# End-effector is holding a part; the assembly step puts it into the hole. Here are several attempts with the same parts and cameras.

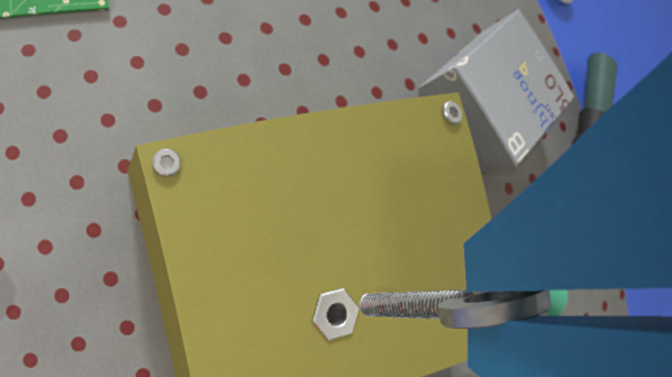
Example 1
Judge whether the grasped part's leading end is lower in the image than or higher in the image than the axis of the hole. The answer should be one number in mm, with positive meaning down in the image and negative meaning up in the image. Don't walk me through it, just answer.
-3

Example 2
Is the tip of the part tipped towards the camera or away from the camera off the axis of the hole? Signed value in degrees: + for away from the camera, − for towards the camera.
-3
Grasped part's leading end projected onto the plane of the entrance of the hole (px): (341, 302)
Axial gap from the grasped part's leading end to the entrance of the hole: 14 mm

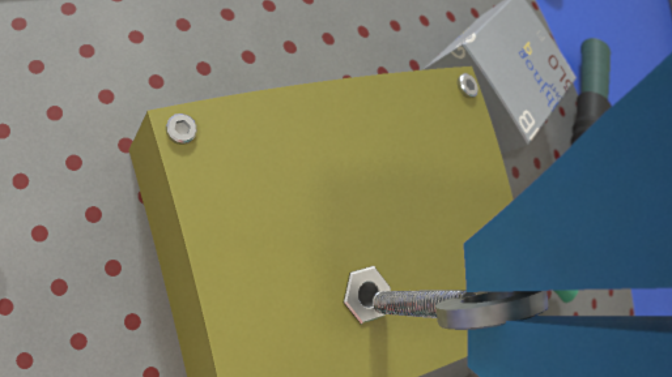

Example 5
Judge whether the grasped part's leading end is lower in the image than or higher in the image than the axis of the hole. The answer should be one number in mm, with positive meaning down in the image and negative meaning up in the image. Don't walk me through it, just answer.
2

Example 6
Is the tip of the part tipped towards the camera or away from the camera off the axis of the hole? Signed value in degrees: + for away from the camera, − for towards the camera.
6
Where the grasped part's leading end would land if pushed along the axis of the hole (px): (378, 302)
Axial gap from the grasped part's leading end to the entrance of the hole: 1 mm

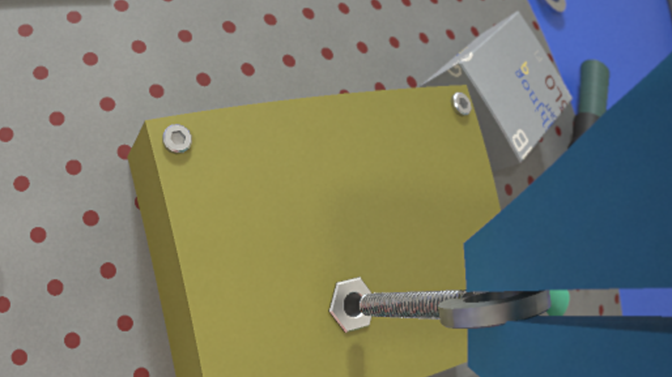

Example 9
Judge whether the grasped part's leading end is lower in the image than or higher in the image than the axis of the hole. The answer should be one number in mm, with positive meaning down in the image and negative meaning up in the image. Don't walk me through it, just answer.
0

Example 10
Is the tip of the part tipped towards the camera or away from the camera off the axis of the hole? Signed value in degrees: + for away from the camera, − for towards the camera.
0
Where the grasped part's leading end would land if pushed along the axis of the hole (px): (354, 304)
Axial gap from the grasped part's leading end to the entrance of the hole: 6 mm

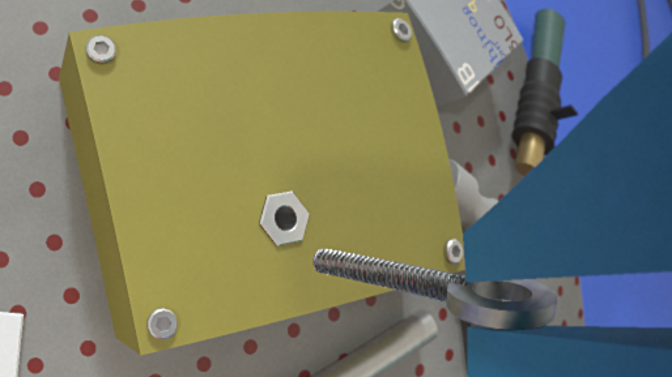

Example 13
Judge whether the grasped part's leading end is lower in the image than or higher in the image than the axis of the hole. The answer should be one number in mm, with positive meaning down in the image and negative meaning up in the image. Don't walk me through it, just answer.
9

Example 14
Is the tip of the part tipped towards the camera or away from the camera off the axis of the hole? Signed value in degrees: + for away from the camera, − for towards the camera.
-19
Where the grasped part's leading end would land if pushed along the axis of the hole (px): (292, 260)
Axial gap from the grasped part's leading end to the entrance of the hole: 12 mm
